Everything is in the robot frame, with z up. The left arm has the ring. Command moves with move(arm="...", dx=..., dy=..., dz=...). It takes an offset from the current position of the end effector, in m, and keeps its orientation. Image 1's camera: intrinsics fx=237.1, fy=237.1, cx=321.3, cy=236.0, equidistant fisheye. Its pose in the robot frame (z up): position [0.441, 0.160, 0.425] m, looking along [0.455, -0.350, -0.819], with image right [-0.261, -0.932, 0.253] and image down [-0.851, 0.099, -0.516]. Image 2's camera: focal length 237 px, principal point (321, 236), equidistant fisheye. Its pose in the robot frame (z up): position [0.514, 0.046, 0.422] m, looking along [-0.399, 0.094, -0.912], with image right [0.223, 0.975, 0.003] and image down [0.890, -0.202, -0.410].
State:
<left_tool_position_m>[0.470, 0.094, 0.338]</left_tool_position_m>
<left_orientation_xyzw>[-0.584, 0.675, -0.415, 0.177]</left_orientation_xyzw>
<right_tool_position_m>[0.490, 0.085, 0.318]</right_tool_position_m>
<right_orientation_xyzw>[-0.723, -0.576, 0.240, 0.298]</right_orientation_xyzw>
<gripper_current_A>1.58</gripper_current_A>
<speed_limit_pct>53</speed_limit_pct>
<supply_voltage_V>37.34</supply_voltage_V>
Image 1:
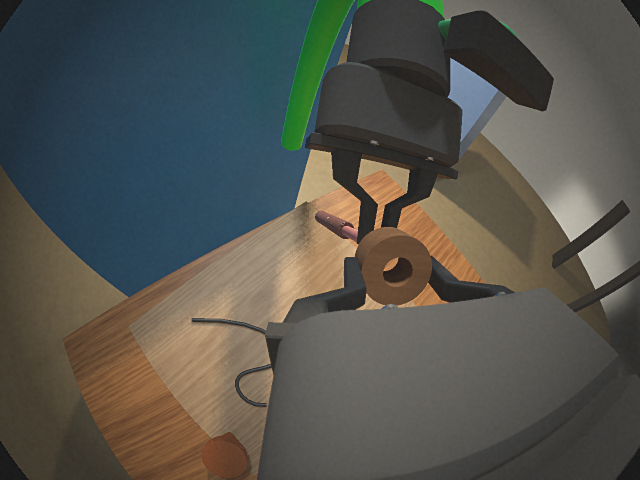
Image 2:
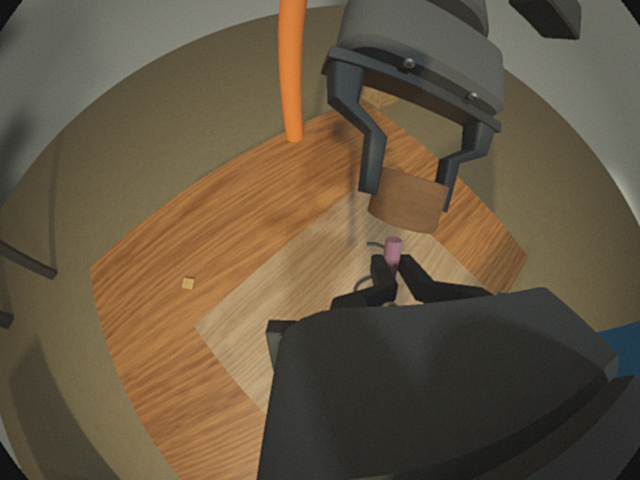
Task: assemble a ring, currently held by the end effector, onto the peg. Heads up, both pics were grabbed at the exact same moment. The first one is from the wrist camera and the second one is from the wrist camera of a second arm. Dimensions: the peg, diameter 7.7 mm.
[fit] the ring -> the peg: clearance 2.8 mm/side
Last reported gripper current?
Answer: 1.58 A
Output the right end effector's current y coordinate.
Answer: 0.085
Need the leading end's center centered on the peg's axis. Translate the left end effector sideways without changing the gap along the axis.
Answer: move(arm="left", dx=0.000, dy=-0.003, dz=0.001)
